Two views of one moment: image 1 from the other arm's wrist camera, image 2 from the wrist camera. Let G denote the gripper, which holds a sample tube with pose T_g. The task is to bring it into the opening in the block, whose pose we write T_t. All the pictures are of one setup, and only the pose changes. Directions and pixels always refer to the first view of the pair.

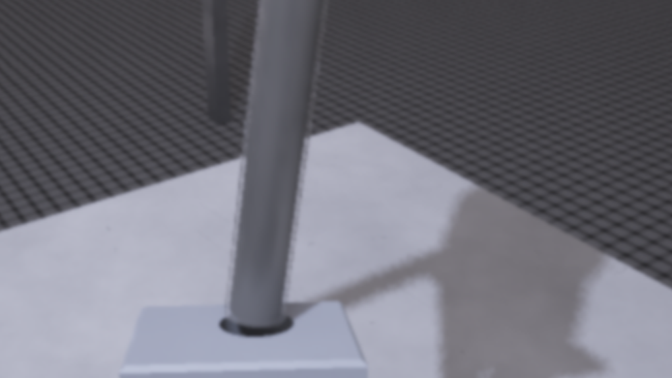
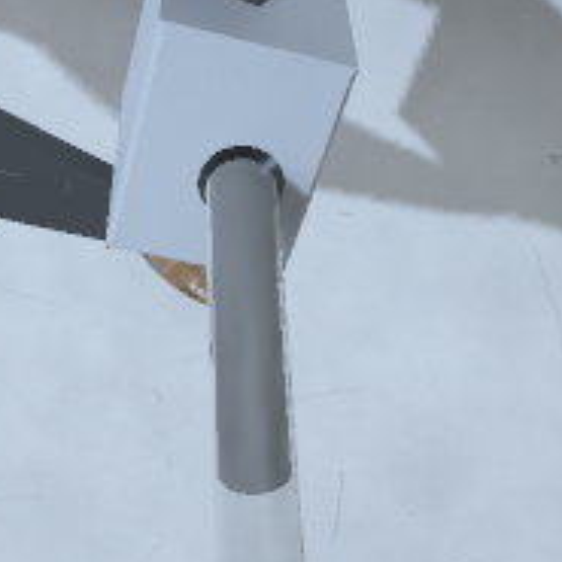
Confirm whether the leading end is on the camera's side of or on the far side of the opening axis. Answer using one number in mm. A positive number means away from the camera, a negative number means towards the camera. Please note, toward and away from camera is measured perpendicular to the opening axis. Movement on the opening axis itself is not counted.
-0.2
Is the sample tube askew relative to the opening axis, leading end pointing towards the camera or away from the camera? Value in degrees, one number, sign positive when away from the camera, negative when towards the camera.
-3

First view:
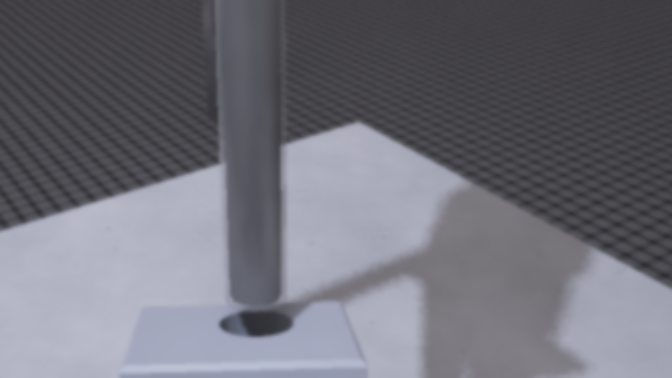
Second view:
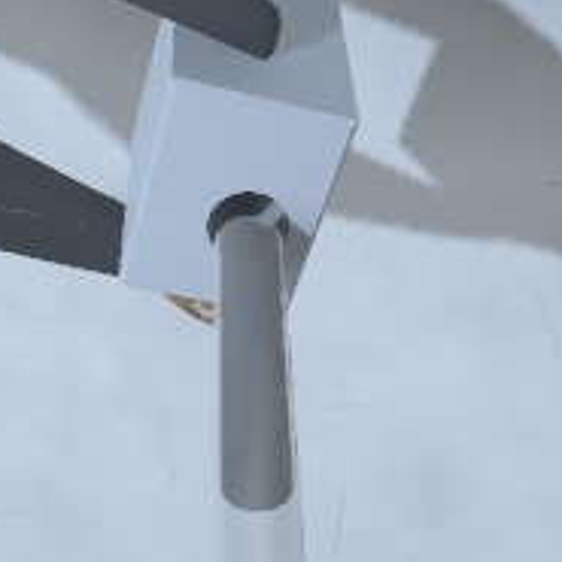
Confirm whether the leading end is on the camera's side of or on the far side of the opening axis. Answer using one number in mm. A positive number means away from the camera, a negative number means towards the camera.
0.0
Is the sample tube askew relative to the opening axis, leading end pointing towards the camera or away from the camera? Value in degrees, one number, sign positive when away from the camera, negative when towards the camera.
0

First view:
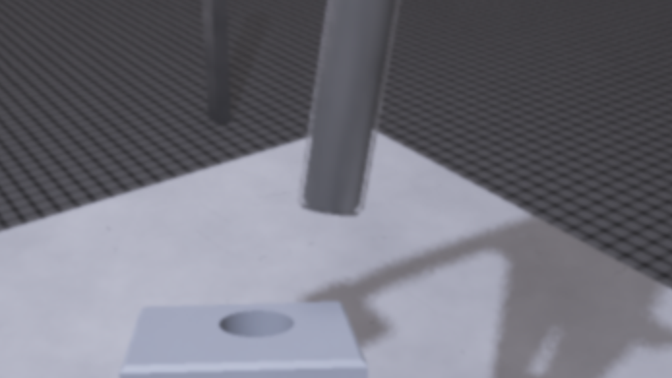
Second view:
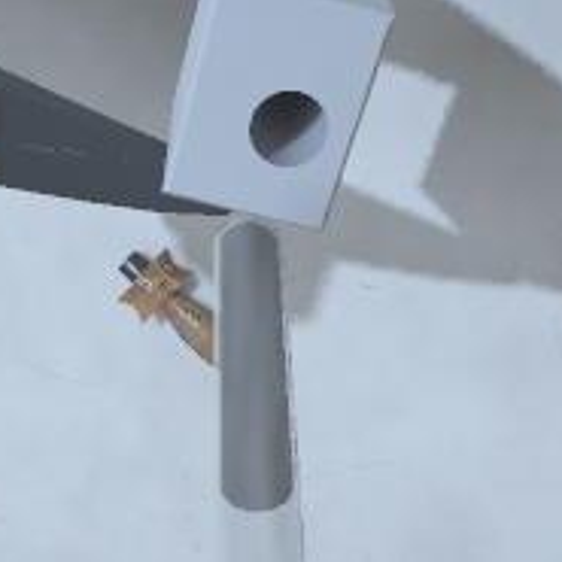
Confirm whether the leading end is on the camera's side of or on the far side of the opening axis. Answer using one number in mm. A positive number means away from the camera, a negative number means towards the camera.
-3.1
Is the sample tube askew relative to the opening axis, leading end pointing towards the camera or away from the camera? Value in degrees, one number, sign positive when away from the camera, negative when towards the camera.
-4
